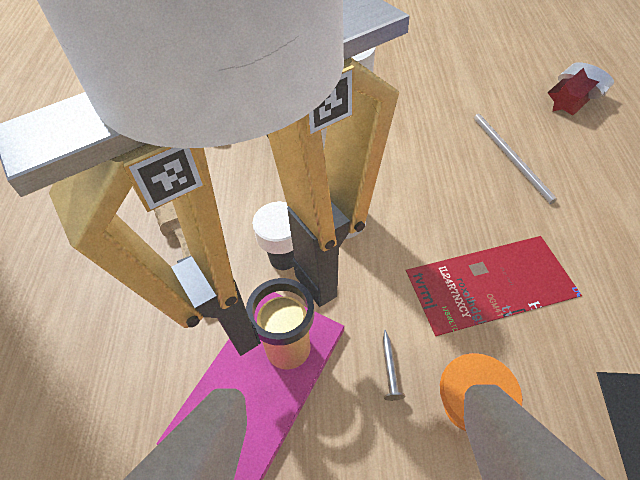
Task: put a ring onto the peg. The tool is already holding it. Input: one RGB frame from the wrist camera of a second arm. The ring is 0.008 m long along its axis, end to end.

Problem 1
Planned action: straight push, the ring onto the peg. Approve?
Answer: Yes. It's lined up and straight, so slide it straight on.
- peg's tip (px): (281, 317)
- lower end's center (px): (281, 314)
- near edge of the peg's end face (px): (285, 336)
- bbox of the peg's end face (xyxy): [260, 298, 303, 337]
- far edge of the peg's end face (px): (278, 298)
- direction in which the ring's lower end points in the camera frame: [0.02, 0.58, 0.81]
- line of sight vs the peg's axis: 27°
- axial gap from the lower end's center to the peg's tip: 3 mm
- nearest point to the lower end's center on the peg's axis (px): (281, 314)
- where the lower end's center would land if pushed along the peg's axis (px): (281, 317)
